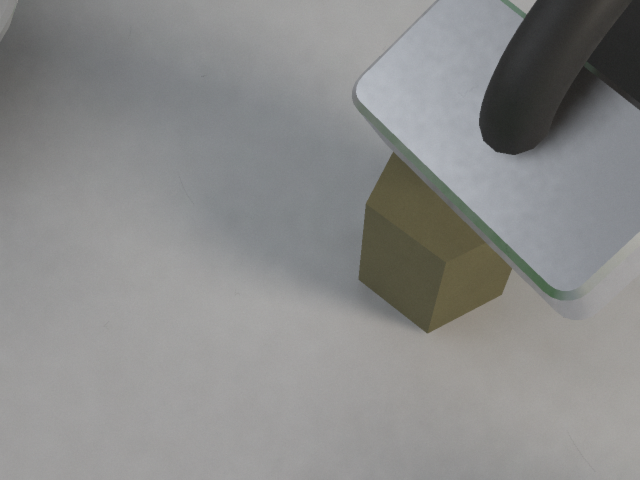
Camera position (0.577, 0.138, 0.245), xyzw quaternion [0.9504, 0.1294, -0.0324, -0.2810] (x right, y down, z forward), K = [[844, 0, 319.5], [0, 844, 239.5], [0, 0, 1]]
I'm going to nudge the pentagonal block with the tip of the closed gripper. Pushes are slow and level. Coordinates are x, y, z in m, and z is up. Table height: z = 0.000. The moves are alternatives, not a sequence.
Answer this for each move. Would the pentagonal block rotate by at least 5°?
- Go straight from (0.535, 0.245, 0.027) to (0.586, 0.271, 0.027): Yes.
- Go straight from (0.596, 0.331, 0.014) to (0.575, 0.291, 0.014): No.
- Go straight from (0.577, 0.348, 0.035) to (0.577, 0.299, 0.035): No.
